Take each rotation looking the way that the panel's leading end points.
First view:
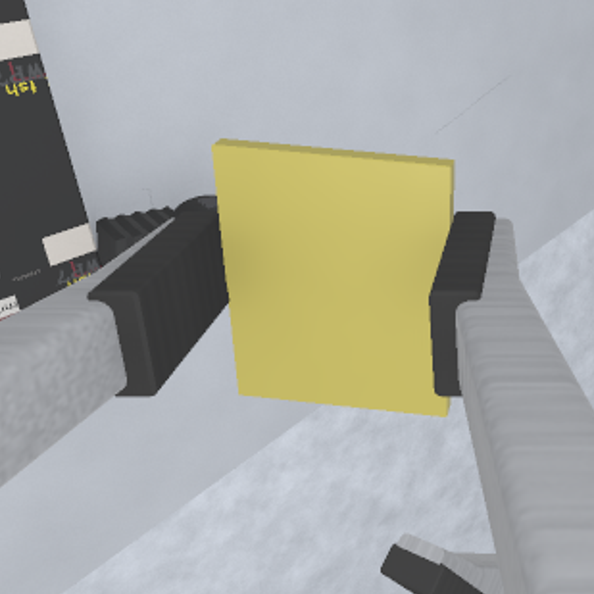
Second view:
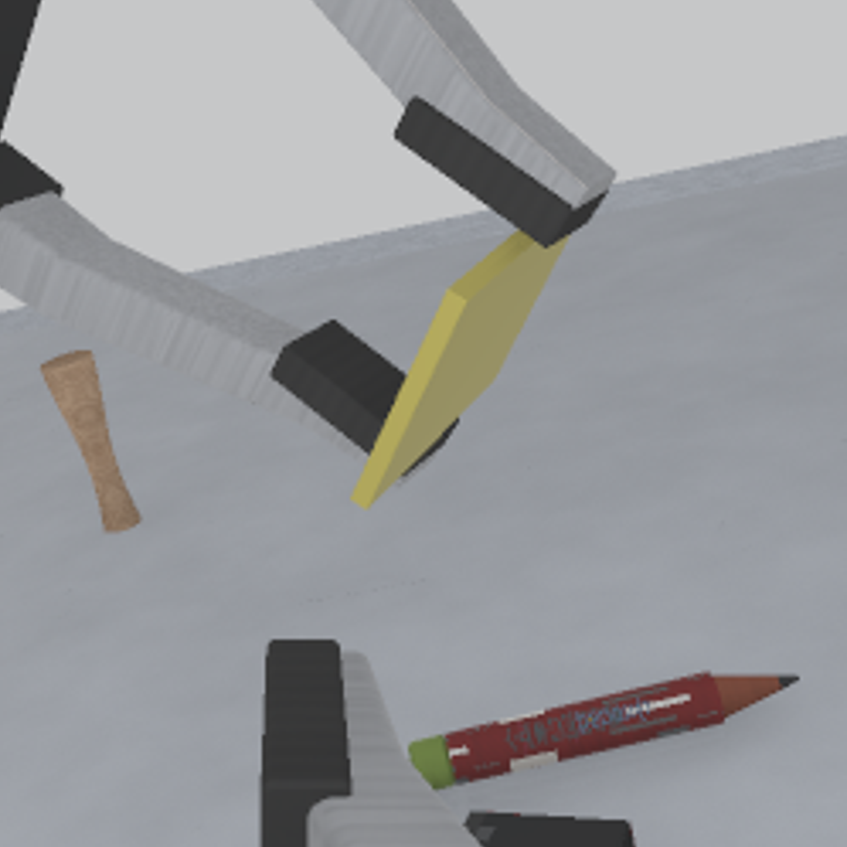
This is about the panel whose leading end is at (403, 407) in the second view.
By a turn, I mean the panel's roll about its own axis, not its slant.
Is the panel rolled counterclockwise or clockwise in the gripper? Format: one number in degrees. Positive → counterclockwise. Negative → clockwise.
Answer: -4
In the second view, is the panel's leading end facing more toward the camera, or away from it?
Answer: toward
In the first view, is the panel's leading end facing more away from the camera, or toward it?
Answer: away
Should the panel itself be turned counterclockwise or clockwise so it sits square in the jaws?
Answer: counterclockwise
